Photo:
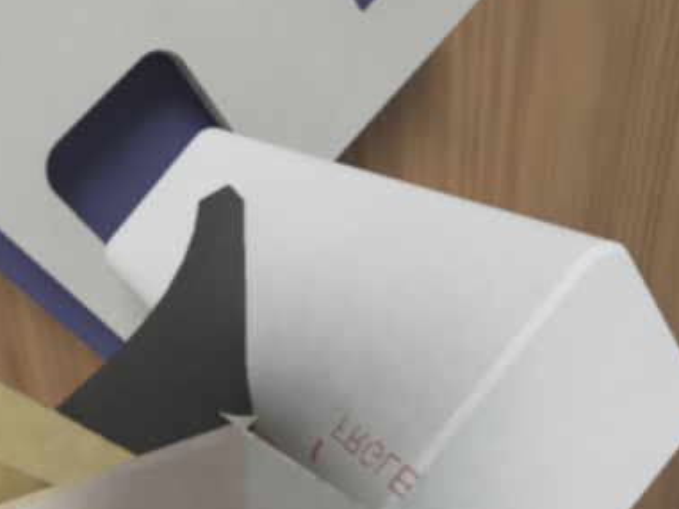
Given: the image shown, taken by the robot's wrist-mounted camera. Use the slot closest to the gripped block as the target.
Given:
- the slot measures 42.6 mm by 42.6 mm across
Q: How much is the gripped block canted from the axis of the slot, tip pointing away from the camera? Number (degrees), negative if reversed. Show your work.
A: If it were straight, the gripped block would be seen about 35° from end-on
It's seen about 30° from end-on
Its tail end leans 35 - 30 = 5° towards the camera, so its tip points away from the camera
Answer: 5
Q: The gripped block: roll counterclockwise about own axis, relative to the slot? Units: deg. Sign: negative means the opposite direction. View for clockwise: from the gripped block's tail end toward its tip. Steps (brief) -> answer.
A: Across its tip, its midline runs from [159, 304] to [263, 177]
Matched to the slot, that would run from [153, 299] to [268, 183]
So it's rolled about 6° counterclockwise
Answer: 6
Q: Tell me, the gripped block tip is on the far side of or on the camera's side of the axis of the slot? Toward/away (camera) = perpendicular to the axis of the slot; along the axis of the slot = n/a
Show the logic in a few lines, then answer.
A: Tip at [211, 240], slot at [156, 168]
Gap along the axis ≈ 25.3 mm
Pushed straight in, it lands at [157, 214]
Its miss has a component of 18.4 px away from the camera
Scale that way ≈ 3.68 px/mm
Offset = 18.4 / 3.68 = 5.0 mm
Answer: Far side
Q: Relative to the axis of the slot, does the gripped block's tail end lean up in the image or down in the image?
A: Down
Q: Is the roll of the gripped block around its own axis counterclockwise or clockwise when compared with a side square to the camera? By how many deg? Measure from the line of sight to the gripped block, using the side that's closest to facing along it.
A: 8 degrees clockwise
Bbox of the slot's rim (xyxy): [29, 33, 260, 289]
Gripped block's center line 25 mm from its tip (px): [270, 278]
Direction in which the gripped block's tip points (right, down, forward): [-0.43, -0.32, 0.85]
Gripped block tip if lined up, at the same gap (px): [212, 189]
